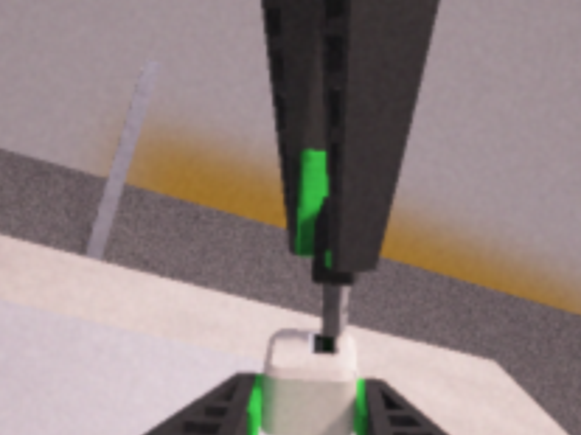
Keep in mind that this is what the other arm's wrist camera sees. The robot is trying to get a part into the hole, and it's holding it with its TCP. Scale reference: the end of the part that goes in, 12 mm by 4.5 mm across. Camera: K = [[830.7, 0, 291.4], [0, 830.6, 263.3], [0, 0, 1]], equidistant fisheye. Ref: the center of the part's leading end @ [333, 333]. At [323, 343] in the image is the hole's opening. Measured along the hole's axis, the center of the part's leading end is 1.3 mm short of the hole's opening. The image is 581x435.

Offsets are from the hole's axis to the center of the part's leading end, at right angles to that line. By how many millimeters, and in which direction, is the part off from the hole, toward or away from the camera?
3.9 mm away from the camera

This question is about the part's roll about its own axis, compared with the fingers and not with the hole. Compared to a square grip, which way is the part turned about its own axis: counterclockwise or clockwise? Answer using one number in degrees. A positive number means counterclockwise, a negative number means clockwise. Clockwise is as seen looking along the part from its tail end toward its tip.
-32

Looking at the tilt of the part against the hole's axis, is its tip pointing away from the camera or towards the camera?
towards

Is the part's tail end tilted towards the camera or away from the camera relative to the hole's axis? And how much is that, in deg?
away, 11°
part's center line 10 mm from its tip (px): [336, 290]
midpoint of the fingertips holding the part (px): [330, 261]
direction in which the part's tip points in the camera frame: [-0.05, 1.00, 0.08]
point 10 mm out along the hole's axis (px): [326, 302]
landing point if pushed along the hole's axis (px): [333, 338]
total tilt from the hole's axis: 11°
